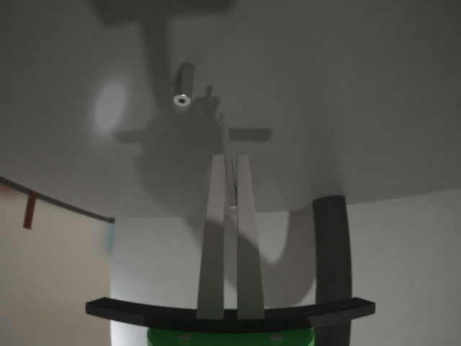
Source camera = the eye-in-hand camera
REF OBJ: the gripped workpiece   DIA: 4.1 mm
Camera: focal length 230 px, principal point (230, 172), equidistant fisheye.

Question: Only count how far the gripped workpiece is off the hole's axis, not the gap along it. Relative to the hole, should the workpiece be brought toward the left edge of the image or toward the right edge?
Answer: It should be brought toward the left edge.
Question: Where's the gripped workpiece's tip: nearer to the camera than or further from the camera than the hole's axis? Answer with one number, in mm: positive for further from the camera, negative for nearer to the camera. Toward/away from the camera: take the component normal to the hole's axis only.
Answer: -5
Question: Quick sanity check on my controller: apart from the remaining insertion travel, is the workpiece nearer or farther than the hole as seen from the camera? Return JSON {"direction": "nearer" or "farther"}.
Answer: {"direction": "nearer"}
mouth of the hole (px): (181, 101)
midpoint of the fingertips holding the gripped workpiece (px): (230, 155)
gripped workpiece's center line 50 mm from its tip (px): (234, 205)
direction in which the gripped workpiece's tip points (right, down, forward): [-0.12, -0.92, 0.36]
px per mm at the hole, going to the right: 1.7
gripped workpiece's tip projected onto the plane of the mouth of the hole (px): (222, 98)
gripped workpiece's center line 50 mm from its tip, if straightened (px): (220, 206)
